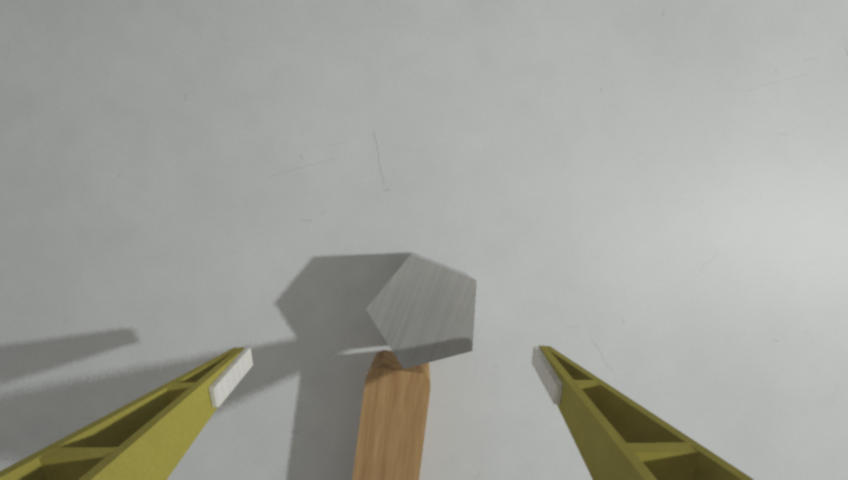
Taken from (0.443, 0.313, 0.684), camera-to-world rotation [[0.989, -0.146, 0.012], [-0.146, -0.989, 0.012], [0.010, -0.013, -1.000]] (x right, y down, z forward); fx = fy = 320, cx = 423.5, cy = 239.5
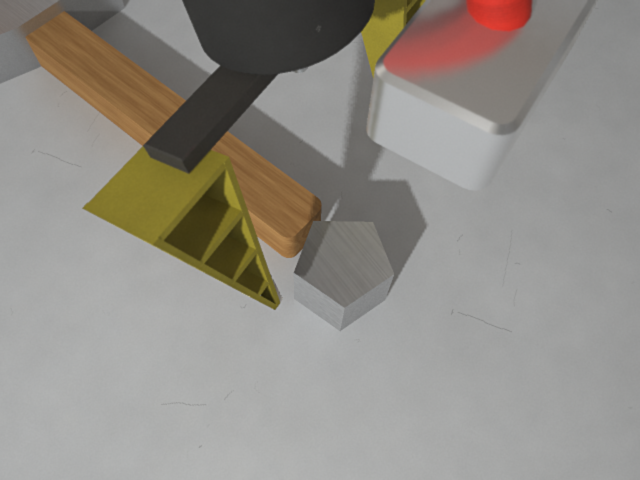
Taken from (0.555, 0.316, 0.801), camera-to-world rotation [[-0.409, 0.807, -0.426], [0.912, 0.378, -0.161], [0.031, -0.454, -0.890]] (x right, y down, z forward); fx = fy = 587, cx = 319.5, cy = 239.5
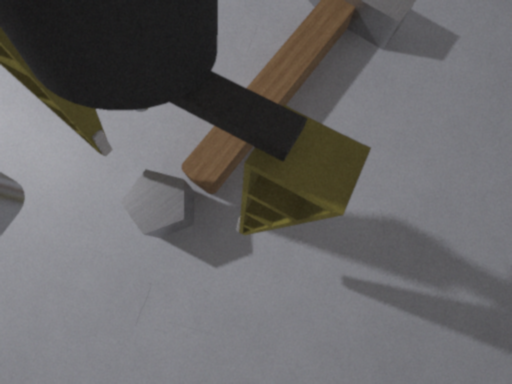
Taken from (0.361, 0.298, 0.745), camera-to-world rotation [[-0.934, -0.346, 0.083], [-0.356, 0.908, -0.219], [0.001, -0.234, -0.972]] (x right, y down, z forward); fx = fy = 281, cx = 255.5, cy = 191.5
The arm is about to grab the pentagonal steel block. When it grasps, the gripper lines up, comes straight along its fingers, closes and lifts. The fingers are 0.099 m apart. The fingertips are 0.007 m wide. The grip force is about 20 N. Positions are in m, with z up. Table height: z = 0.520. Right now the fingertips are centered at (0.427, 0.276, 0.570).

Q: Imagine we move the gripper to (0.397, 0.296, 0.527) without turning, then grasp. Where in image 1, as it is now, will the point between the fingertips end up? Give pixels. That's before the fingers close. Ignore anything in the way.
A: (331, 293)

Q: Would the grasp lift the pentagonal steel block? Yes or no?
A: No
